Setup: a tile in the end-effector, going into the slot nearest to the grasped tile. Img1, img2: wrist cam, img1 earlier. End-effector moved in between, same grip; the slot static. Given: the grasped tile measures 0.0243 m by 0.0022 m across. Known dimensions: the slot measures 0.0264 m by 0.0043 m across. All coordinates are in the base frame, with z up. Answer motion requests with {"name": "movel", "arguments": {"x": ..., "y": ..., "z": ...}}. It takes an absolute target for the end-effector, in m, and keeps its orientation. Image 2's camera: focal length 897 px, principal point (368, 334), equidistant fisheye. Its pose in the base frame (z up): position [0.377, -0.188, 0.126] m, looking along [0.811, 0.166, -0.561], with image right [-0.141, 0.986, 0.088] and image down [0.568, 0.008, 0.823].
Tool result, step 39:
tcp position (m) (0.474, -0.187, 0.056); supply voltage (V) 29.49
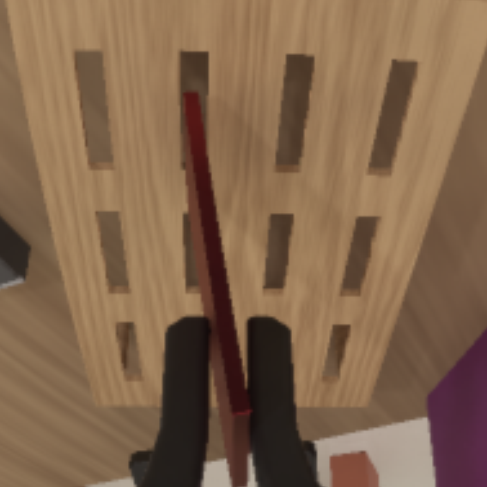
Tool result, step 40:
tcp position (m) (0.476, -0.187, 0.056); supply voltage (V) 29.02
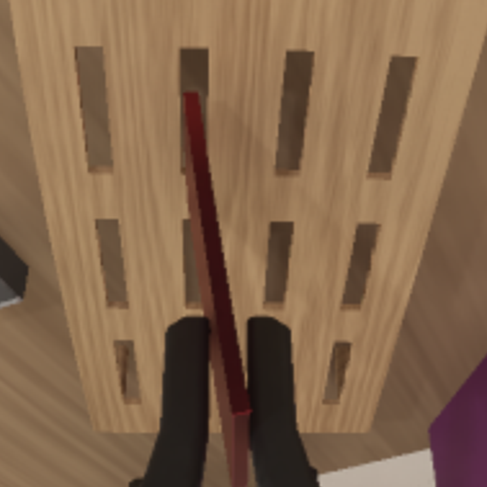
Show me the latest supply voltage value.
29.02 V

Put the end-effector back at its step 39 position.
{"name": "movel", "arguments": {"x": 0.474, "y": -0.187, "z": 0.056}}

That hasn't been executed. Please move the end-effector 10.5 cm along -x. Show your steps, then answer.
Now at (0.476, -0.187, 0.056)
Move by (-0.105, 0.000, 0.000)
x: 0.476 - 0.105 = 0.371
y: -0.187 + 0.000 = -0.187
z: 0.056 + 0.000 = 0.056
=> {"name": "movel", "arguments": {"x": 0.371, "y": -0.187, "z": 0.056}}
